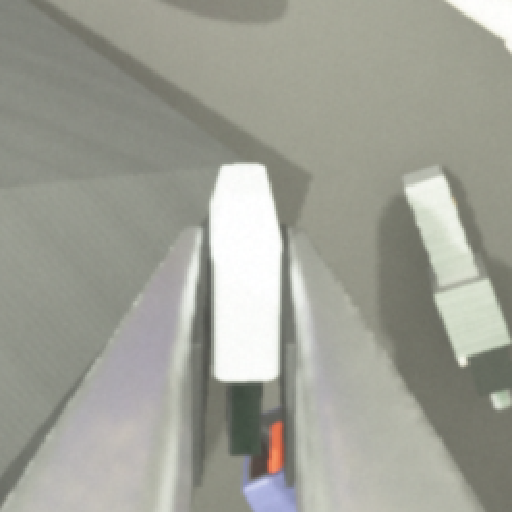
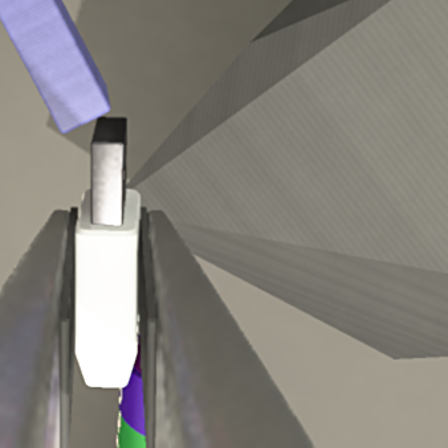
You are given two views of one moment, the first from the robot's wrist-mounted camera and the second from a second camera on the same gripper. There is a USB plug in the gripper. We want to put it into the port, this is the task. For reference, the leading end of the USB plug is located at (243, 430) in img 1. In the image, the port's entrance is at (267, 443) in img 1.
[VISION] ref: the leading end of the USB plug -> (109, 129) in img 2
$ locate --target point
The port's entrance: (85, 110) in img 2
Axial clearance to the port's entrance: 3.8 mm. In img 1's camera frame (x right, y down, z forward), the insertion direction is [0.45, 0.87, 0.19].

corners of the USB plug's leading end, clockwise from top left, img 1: (225, 406), (256, 405), (262, 456), (228, 457)
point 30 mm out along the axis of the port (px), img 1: (167, 268)
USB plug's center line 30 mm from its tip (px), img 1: (244, 226)
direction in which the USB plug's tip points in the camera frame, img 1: [-0.01, 0.99, 0.17]
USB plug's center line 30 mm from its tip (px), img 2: (108, 323)
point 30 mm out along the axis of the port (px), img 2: (179, 288)
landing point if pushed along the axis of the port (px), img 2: (97, 105)
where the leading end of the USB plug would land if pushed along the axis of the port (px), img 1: (255, 452)
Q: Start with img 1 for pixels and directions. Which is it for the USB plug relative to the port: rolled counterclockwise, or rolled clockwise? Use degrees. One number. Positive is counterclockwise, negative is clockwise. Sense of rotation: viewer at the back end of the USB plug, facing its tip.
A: 7
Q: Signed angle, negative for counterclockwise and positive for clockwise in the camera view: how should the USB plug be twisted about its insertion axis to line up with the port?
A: 7°
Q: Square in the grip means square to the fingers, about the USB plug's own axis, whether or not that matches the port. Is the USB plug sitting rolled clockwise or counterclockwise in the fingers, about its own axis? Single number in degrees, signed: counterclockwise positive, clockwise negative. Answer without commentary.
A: 3
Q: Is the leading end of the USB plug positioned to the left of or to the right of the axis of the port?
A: left
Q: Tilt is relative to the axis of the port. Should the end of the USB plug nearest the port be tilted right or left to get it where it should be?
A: right
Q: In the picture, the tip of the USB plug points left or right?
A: left
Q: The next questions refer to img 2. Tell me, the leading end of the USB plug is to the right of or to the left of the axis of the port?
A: right
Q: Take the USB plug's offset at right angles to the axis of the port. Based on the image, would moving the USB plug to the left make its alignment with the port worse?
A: No
